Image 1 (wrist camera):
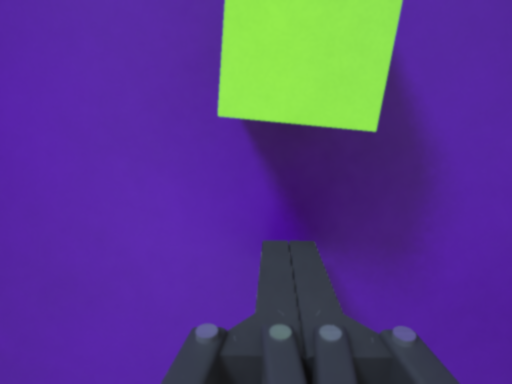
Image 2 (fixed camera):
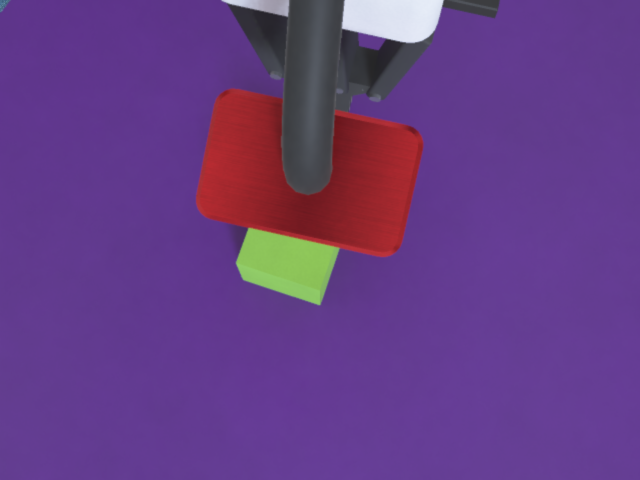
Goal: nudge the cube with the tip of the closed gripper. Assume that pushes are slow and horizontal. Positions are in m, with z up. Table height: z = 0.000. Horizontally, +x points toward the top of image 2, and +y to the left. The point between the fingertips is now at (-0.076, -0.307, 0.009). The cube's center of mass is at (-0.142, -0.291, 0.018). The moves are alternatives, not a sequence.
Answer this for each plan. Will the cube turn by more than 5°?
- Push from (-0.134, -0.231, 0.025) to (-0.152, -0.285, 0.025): Yes.
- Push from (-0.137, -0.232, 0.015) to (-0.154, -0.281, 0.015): Yes.
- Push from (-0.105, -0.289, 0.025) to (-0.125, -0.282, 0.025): Yes.
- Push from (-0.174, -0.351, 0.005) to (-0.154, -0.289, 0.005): Yes.
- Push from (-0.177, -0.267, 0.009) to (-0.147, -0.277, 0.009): Yes.
